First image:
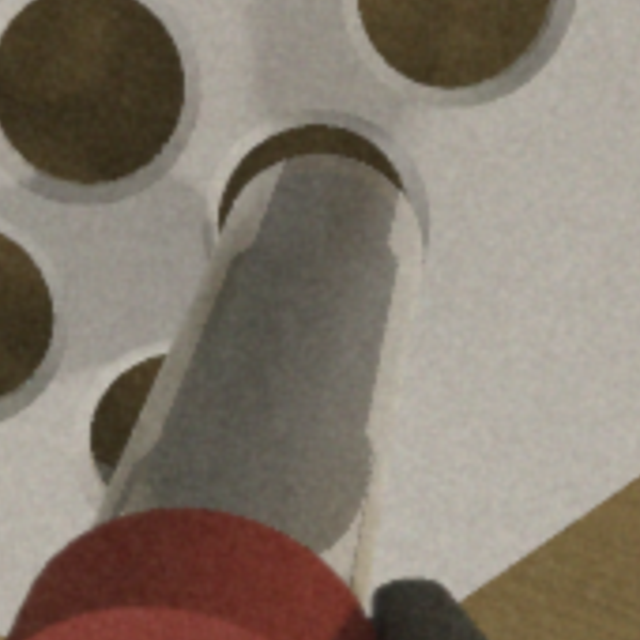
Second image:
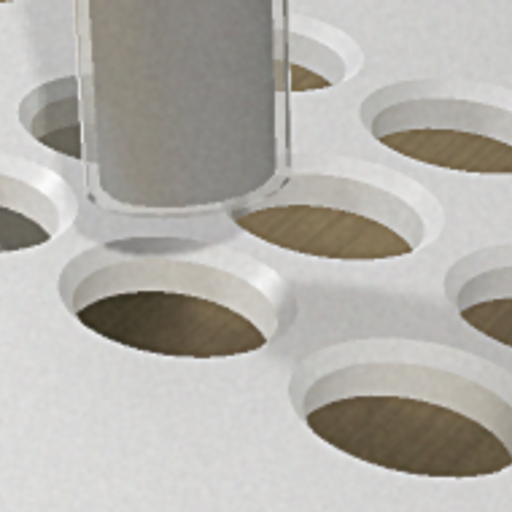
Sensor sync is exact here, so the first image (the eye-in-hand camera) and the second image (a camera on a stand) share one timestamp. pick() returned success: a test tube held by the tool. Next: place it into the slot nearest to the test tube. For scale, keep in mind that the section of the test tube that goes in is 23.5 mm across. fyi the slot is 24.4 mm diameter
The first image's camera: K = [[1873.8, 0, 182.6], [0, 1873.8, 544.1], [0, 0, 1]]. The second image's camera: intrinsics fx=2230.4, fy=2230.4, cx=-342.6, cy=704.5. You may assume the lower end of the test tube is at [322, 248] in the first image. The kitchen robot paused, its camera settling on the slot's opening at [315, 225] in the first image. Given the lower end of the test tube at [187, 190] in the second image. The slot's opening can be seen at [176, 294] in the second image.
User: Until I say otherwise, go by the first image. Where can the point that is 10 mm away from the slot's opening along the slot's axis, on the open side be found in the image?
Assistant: [321, 236]

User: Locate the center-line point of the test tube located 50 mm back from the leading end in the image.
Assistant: [268, 432]

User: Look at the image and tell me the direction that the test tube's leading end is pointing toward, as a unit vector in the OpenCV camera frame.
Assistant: [0.17, -0.48, 0.86]

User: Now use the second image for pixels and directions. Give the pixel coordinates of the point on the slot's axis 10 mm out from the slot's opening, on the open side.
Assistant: [190, 219]

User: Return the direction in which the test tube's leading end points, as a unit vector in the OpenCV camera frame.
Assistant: [0.15, 0.87, 0.46]

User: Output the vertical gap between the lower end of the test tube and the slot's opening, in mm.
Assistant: 13.6 mm

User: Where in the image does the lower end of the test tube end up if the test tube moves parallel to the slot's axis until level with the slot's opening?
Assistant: [169, 293]

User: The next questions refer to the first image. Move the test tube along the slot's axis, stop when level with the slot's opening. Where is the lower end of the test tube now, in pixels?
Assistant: [314, 233]

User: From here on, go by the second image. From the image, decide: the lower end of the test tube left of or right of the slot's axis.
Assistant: Left

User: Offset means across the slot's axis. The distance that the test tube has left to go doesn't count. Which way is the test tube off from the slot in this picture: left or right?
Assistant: left

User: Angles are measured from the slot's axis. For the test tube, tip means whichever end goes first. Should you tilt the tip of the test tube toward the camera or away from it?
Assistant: away

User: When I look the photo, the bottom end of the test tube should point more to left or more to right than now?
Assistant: left

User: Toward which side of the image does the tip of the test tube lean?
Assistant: Right

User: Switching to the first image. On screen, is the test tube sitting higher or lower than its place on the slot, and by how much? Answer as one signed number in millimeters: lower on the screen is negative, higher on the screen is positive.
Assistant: -0.9 mm
